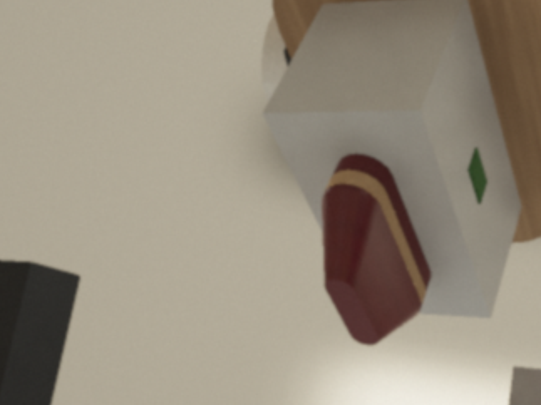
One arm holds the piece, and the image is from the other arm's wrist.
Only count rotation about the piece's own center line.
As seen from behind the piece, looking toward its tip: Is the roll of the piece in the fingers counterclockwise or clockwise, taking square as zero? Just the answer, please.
clockwise
